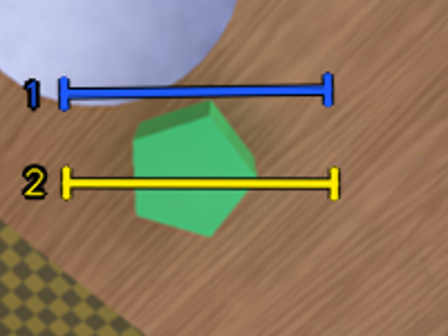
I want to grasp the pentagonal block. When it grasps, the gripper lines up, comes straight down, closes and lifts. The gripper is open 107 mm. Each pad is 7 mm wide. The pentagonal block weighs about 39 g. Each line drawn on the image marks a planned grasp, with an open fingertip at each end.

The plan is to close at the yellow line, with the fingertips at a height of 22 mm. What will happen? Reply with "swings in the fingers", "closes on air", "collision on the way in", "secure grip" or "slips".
secure grip
